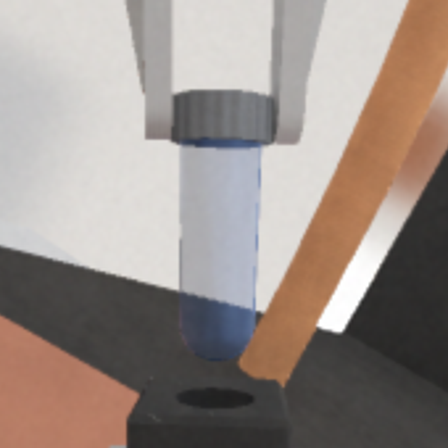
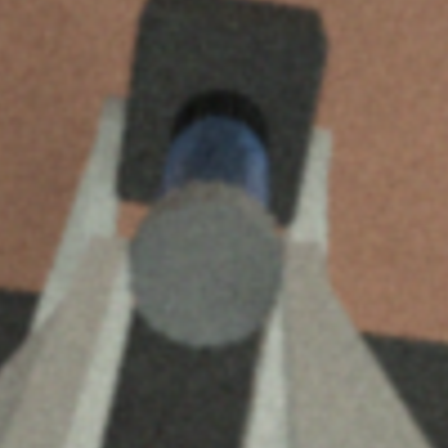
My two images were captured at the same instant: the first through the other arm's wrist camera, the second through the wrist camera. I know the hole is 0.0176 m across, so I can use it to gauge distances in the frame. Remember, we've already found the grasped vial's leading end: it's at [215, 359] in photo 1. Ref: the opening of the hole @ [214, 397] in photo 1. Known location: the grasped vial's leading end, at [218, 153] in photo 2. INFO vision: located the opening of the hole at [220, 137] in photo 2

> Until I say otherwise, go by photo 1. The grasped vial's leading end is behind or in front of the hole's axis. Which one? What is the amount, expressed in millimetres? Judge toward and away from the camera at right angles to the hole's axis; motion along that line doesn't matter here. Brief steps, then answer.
Photo 1: tip at [215, 359], hole at [214, 397]
Photo 2: tip at [218, 153], hole at [220, 137]
Let g be the gap along the axis, d the offset away from photo 1's camera, and s the offset to the right in photo 1
s ≈ 0.0 mm
In photo 1 it looks 8.2 mm out along the axis: 0.96 g + 0.26 d = 8.2
In photo 2 it looks 2.8 mm out along the axis: 0.29 g - 0.96 d + 0.02 s = 2.8
Solving: g = 8.6 mm, d = -0.3 mm
So: In front, 0.3 mm

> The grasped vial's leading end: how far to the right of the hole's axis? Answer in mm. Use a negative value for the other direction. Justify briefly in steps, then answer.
Tip at [215, 359], hole at [214, 397]
Gap along the axis ≈ 8.6 mm
Pushed straight in, it lands at [214, 398]
Its miss has a component of 0.2 px to the right
Scale that way ≈ 4.53 px/mm
Offset = 0.2 / 4.53 = 0.0 mm
So: 0.0
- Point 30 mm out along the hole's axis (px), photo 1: [218, 258]
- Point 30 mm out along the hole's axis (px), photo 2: [214, 193]
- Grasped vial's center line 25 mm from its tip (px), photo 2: [213, 203]
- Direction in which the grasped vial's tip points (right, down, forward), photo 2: [0.02, -0.32, 0.95]
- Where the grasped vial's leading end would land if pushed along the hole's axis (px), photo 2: [220, 138]
